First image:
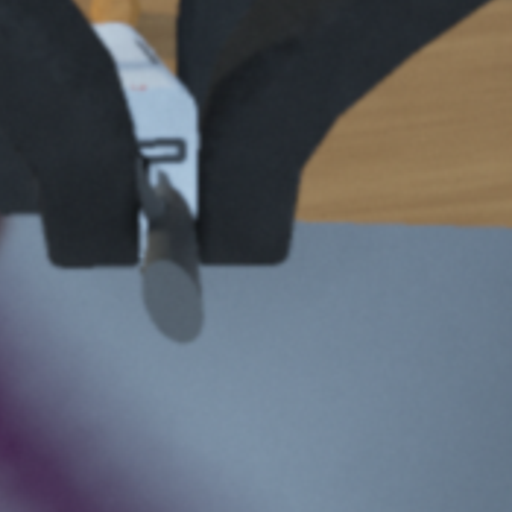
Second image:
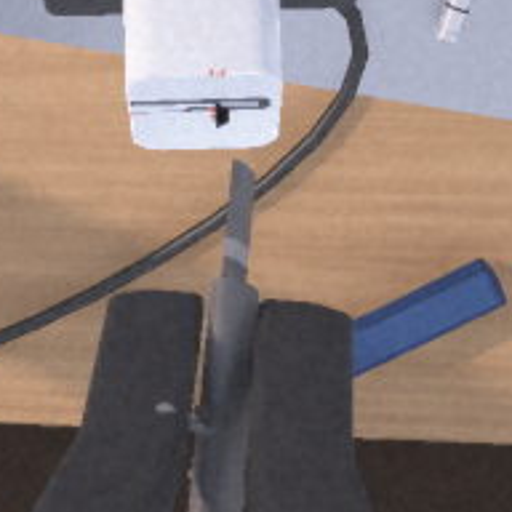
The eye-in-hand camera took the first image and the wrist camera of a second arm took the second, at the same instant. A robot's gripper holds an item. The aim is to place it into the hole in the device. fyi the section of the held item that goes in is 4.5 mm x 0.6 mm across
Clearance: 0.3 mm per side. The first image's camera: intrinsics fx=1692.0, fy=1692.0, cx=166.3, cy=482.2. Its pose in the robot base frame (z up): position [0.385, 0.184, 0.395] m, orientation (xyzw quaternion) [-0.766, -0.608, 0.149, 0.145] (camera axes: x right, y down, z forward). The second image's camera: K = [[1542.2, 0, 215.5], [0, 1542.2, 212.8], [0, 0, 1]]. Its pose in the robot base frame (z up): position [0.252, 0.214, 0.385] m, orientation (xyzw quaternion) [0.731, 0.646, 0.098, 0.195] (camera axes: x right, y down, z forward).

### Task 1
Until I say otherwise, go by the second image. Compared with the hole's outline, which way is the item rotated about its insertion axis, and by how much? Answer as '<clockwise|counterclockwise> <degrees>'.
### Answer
counterclockwise 23
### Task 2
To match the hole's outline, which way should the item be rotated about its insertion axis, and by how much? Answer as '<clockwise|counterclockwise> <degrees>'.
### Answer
clockwise 23
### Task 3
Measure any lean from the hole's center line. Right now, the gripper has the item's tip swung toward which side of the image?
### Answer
Right
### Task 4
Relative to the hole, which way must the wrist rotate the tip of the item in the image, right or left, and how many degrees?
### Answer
Left, 7 degrees
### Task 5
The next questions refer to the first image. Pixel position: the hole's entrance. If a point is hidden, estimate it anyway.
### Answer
(144, 177)
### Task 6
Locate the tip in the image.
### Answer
(170, 188)
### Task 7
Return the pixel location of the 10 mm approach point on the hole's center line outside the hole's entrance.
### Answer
(156, 200)
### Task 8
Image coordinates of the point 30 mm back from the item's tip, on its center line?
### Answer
(172, 273)
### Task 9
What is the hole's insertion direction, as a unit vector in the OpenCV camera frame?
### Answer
[-0.12, -0.37, 0.92]
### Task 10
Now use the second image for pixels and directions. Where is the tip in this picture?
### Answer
(246, 167)
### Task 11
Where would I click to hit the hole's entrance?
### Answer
(222, 115)
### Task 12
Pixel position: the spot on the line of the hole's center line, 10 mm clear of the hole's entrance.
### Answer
(225, 227)
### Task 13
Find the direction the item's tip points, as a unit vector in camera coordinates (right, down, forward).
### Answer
[0.09, -0.94, 0.34]
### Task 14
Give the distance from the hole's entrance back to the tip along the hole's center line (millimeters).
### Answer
4.8 mm
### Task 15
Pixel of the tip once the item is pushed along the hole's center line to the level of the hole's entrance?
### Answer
(243, 115)
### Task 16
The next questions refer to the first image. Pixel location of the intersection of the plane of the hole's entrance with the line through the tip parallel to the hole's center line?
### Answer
(164, 177)
